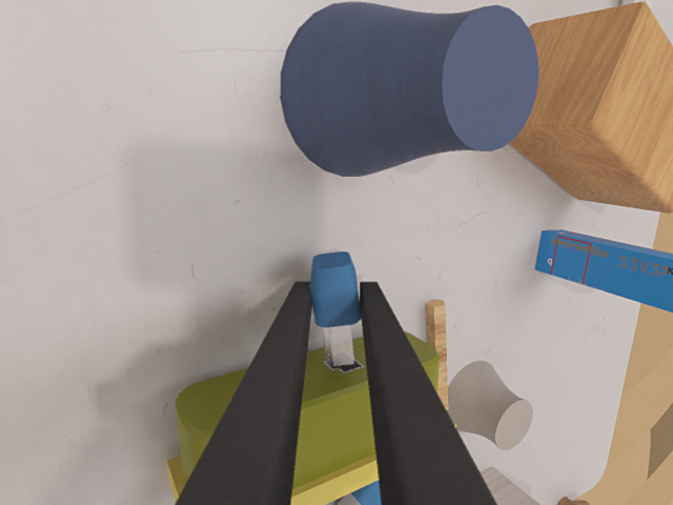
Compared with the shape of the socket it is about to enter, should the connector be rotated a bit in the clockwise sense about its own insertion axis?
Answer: No
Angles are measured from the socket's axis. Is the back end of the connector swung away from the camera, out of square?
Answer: No
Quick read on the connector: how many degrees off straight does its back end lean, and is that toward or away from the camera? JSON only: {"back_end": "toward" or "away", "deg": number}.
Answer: {"back_end": "toward", "deg": 3.7}
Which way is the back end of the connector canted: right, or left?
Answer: It's canted left.
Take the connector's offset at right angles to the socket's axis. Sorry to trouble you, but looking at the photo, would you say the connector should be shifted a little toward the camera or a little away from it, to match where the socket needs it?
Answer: away
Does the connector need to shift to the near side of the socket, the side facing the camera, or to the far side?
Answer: far
